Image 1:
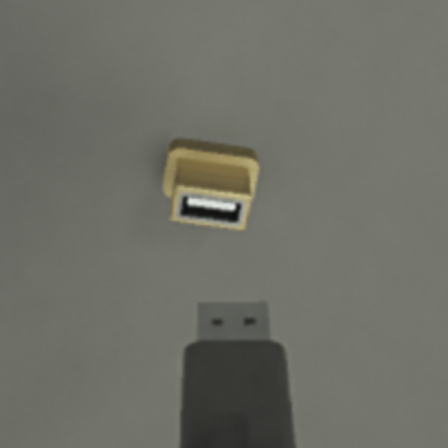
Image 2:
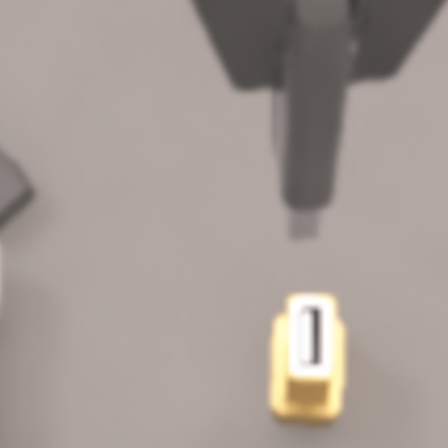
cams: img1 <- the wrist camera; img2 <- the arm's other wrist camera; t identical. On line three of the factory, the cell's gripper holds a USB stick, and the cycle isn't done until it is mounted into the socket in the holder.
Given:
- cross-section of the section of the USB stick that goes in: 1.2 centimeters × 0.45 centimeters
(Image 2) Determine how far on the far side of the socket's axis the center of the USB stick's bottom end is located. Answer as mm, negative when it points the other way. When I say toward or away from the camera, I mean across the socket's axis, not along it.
2.7

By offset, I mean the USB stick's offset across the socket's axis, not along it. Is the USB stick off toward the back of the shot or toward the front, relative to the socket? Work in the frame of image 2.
Toward the back

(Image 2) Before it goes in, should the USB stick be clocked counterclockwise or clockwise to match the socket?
clockwise

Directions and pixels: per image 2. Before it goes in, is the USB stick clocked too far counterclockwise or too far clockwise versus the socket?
counterclockwise

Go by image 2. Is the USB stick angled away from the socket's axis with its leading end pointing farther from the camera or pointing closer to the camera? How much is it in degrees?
0 degrees

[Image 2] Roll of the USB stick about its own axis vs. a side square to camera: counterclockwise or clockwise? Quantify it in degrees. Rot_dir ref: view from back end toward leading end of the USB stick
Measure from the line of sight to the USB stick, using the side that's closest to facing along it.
Counterclockwise, 12 degrees

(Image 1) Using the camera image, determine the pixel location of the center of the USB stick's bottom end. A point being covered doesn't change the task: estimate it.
(232, 312)

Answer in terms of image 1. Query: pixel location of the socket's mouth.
(210, 209)

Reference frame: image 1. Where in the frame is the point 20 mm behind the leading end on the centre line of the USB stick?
(235, 391)

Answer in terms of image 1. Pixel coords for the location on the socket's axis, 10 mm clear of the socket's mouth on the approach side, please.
(210, 235)

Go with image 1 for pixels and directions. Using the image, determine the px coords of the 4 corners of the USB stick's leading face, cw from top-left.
(197, 301), (268, 300), (267, 322), (197, 323)

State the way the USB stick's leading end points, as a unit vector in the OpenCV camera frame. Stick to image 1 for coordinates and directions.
[-0.01, -0.40, 0.92]

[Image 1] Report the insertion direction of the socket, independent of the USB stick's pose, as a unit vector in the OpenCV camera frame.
[-0.01, -0.40, 0.92]

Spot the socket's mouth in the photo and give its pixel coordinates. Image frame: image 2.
(311, 335)

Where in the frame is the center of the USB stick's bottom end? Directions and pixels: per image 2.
(298, 205)

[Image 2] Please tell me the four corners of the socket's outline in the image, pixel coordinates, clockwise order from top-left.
(298, 303), (325, 304), (323, 369), (296, 367)

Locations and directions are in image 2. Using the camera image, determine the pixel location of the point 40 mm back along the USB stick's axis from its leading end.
(312, 41)

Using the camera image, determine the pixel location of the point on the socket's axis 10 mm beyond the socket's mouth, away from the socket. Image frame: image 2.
(314, 311)

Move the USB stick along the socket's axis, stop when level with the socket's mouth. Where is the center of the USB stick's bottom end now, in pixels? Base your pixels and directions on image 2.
(287, 318)

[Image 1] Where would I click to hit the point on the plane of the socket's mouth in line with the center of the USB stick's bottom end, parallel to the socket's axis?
(228, 194)

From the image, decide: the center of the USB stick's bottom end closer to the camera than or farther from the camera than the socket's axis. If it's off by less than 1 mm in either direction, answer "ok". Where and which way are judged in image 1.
Closer
